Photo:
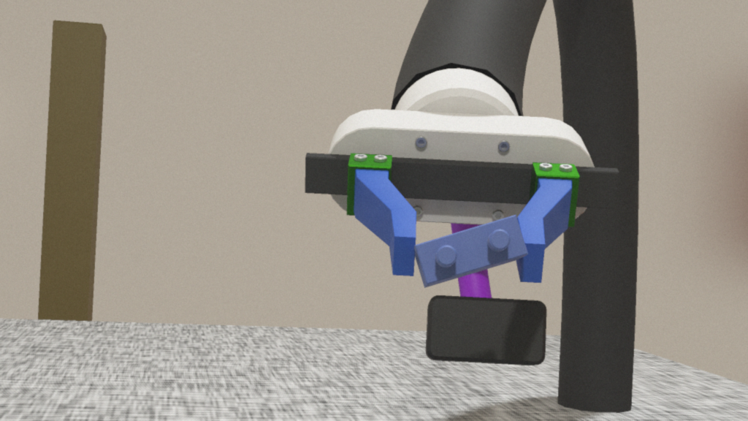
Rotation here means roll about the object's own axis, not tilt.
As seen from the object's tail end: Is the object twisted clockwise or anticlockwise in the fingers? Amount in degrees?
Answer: 20° clockwise
